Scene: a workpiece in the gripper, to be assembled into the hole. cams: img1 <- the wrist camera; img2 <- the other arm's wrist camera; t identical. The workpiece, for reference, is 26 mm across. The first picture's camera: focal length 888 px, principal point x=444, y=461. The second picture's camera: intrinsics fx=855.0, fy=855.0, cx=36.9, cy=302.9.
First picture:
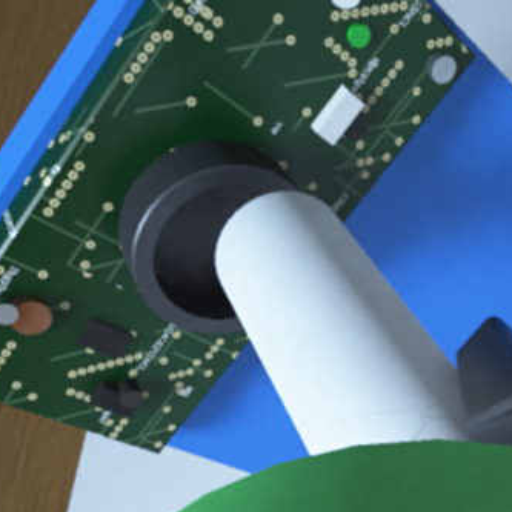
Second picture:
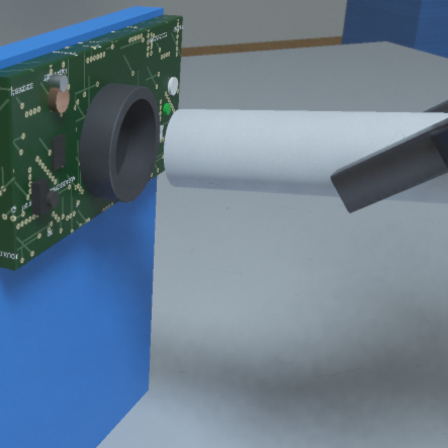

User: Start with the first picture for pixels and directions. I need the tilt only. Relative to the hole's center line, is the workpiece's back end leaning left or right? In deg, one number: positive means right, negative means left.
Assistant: -0.8
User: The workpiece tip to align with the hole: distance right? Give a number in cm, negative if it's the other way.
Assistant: -0.89
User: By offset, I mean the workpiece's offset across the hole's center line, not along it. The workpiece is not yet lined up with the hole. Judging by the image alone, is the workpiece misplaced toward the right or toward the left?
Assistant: Toward the right
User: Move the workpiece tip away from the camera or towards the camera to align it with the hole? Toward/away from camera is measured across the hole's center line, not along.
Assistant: Away
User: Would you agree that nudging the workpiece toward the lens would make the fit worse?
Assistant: Yes
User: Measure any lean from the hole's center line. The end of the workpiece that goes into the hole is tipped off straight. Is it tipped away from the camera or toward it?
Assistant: away
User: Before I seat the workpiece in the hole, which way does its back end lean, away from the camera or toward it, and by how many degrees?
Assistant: Toward the camera, by 5.2 degrees.
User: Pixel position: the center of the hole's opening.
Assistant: x=230, y=255
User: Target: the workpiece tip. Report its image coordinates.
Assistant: x=282, y=255
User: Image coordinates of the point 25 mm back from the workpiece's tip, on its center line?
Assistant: x=324, y=319
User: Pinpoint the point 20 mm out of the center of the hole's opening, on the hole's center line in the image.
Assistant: x=262, y=310
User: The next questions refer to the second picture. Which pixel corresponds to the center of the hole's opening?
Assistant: x=136, y=145
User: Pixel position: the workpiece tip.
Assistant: x=178, y=148
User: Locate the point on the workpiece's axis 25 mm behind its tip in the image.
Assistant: x=251, y=151
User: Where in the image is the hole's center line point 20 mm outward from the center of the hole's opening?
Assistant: x=192, y=153
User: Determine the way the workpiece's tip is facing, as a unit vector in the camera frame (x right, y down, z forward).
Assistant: [-0.86, -0.13, 0.50]
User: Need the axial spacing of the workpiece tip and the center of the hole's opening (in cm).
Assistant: 1.15
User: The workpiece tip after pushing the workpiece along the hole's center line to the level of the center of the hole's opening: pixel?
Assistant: x=147, y=144
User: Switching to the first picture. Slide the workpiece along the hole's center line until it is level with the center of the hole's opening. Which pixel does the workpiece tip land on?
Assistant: x=262, y=225
